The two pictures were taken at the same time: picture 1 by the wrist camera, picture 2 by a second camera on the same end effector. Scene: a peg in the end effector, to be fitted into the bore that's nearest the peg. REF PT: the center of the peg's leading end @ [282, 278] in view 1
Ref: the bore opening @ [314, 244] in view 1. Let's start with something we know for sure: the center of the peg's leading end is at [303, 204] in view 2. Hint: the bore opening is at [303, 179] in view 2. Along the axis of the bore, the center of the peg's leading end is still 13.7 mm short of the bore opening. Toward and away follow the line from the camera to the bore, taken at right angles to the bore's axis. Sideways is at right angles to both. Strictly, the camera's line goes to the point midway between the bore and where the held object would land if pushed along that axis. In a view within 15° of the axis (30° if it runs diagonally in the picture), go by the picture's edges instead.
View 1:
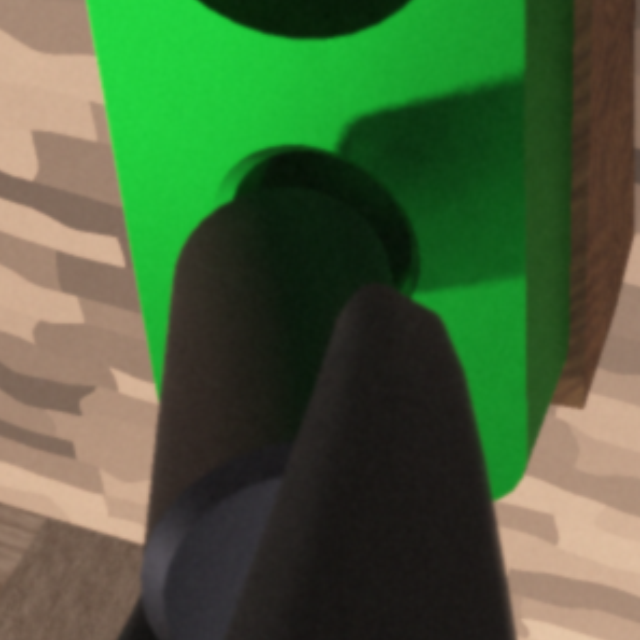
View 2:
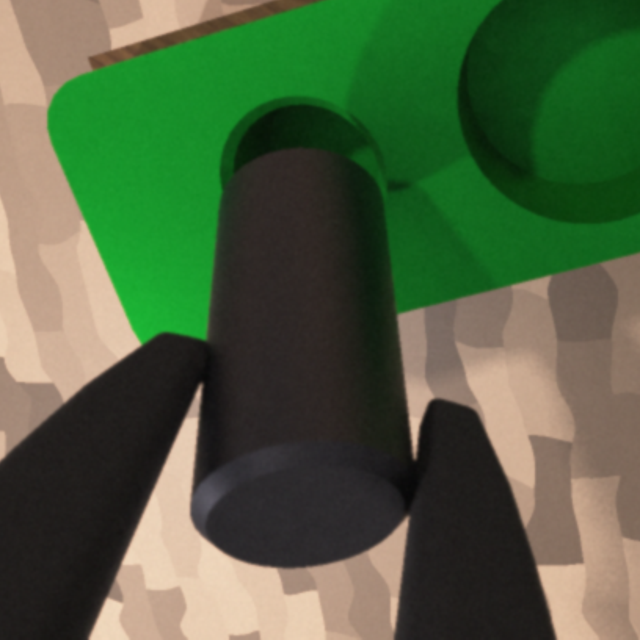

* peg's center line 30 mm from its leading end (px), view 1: [291, 401]
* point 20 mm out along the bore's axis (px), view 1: [253, 321]
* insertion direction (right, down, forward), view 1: [0.25, -0.44, 0.87]
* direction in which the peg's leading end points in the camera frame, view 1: [-0.22, -0.36, 0.91]
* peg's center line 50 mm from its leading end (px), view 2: [306, 451]
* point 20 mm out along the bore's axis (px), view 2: [274, 211]
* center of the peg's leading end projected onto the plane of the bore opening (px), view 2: [320, 182]
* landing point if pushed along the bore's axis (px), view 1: [322, 227]
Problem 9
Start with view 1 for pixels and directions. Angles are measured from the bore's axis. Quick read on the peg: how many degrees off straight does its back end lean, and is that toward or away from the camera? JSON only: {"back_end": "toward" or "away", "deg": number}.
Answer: {"back_end": "toward", "deg": 21}
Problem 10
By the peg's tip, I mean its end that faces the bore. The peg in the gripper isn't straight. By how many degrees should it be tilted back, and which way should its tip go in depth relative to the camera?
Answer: 21°, tip toward the camera
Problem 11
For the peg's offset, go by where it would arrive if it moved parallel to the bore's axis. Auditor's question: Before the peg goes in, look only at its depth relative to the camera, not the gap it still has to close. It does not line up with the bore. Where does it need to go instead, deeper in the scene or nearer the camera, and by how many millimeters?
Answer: Deeper in the scene, 3.4 mm
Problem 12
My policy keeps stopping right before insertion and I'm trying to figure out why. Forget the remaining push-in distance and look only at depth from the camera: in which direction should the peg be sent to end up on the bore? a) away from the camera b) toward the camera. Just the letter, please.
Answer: a
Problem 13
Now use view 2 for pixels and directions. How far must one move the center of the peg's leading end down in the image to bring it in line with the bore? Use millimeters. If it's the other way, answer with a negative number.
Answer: -0.6
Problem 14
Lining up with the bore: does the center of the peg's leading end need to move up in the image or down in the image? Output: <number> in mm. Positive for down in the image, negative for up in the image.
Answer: -0.6
